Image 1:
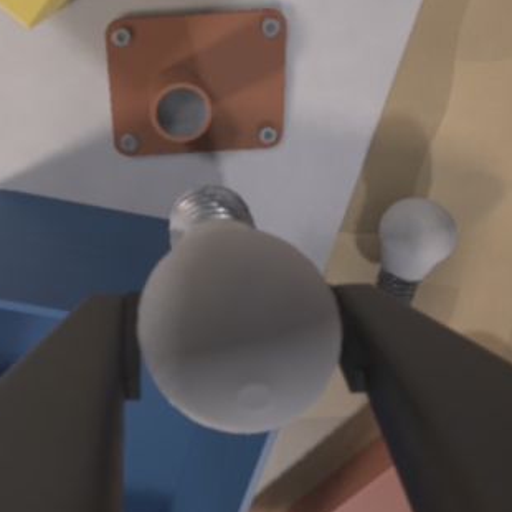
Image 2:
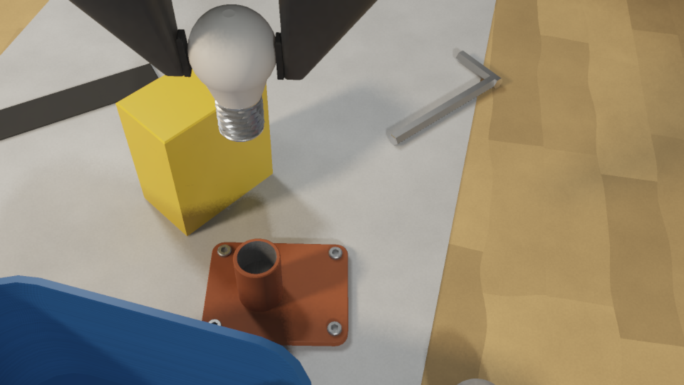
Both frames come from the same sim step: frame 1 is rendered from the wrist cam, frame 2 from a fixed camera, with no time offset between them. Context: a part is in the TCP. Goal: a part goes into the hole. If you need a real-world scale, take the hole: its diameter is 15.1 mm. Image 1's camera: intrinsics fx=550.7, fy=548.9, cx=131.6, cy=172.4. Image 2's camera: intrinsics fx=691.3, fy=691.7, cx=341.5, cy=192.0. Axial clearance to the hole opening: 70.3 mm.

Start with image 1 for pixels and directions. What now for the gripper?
It's lined up and straight, so push it straight in.
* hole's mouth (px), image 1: (181, 113)
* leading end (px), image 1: (209, 219)
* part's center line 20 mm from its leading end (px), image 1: (225, 283)
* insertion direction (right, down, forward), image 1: [0.02, -0.36, 0.93]
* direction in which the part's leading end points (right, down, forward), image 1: [0.02, -0.36, 0.93]
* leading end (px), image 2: (241, 126)
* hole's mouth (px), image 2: (256, 257)
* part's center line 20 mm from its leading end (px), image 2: (236, 76)
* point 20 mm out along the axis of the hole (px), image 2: (253, 226)
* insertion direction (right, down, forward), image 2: [-0.03, 0.63, 0.77]
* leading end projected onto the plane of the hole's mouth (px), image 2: (257, 256)
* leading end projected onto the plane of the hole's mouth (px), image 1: (182, 112)
